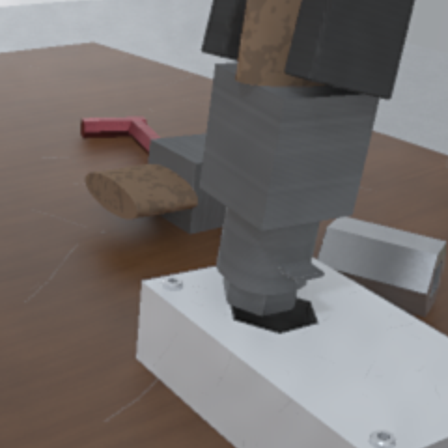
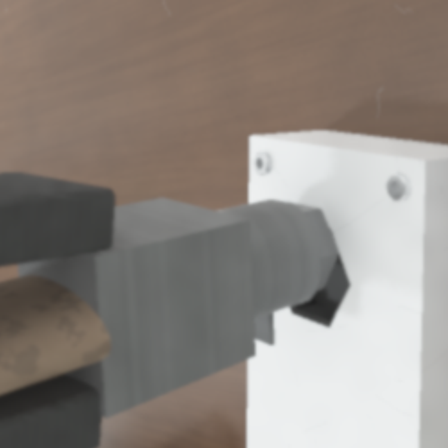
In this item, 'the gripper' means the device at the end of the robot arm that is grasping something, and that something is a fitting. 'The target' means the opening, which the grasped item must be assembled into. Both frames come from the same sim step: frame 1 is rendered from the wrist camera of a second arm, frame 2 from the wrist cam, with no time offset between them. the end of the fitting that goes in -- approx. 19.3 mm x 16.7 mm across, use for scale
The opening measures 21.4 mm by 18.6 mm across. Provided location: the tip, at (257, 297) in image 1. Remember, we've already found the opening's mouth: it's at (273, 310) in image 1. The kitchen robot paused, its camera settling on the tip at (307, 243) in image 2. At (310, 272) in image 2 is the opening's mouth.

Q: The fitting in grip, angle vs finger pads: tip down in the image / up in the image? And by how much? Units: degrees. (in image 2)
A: 8 deg up

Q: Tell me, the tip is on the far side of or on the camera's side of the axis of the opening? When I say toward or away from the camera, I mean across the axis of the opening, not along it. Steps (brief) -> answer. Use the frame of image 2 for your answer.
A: Image 2: tip at (307, 243), opening at (310, 272)
Image 1: tip at (257, 297), opening at (273, 310)
Let g be the gap along the axis, d the offset away from image 2's camera, and s the offset downward in image 2
s ≈ -6.0 mm
In image 2 it looks -0.7 mm out along the axis: 0.76 g + 0.65 d + 0.01 s = -0.7
In image 1 it looks 2.8 mm out along the axis: 0.89 g - 0.39 d - 0.22 s = 2.8
Solving: g = 0.8 mm, d = -1.9 mm
So: Camera's side

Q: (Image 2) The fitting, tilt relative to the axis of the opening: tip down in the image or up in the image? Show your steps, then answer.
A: Tip at (307, 243)
50 mm back along its center line: (90, 306)
If it were straight, that would be at (86, 285)
The difference has a component of 21.1 px down in the image
At about 6.05 px/mm, that's 21.1 / 6.05 = 3.5 mm
Its tail end leans asin(3.5 / 50) = 4° that way, so its tip points up in the image
So: Up

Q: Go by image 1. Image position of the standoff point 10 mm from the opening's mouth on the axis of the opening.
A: (278, 273)

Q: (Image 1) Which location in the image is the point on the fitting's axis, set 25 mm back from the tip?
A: (275, 204)

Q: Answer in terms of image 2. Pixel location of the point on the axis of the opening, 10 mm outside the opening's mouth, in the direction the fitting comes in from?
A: (273, 280)

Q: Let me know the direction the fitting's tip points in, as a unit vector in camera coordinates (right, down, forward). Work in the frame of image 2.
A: [0.75, -0.11, 0.66]

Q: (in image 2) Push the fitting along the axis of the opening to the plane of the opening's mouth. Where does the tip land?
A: (310, 242)

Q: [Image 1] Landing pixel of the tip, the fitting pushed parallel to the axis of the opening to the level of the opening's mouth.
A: (257, 300)

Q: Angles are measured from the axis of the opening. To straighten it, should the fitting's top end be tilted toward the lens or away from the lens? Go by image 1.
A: Away from the lens, 2 degrees.

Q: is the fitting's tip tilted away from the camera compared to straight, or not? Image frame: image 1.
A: yes
